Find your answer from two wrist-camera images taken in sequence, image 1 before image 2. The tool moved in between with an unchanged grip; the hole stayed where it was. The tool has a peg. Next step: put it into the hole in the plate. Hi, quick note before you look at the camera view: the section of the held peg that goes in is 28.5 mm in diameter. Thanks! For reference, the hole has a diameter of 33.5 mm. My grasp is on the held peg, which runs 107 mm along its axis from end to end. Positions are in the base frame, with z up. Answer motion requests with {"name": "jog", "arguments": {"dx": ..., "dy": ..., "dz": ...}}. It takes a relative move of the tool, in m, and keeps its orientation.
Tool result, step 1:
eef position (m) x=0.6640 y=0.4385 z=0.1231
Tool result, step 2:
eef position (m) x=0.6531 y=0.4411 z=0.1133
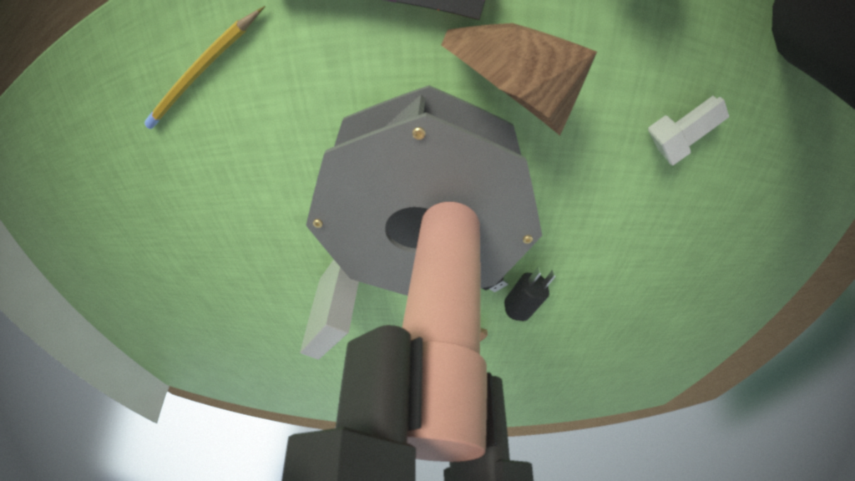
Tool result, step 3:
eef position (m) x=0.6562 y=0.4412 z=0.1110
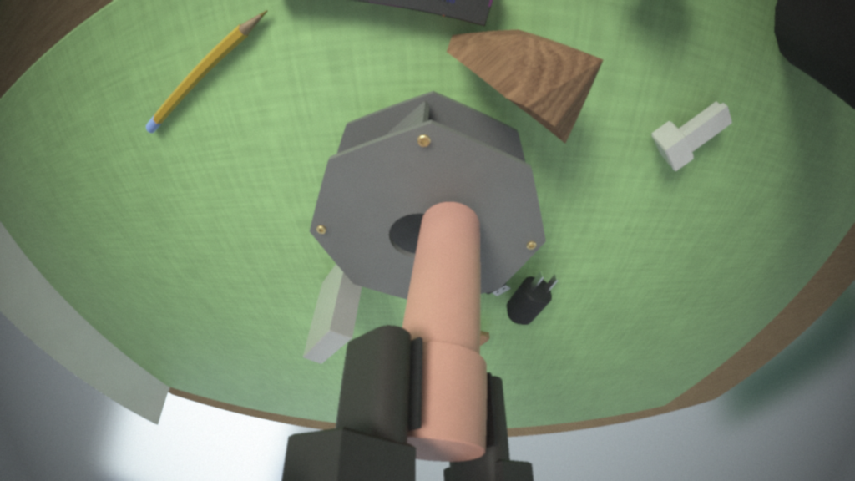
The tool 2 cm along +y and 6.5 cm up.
{"name": "jog", "arguments": {"dx": 0.0000, "dy": 0.0200, "dz": 0.0650}}
